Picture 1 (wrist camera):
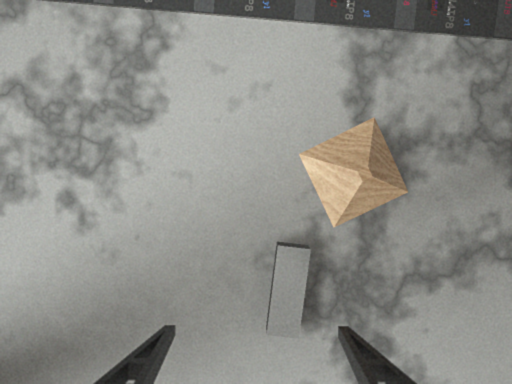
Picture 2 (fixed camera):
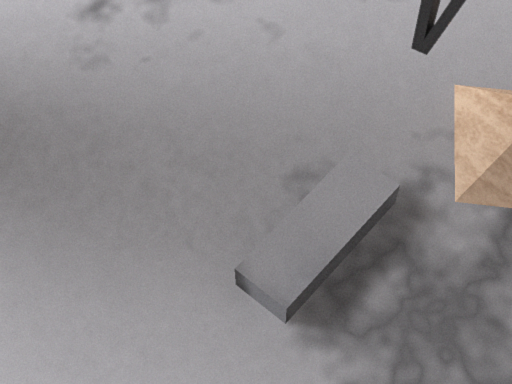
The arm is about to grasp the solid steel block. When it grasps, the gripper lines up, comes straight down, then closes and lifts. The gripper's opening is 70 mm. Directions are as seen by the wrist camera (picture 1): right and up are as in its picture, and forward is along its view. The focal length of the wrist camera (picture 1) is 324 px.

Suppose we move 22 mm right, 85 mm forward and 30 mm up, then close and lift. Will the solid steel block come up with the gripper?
No
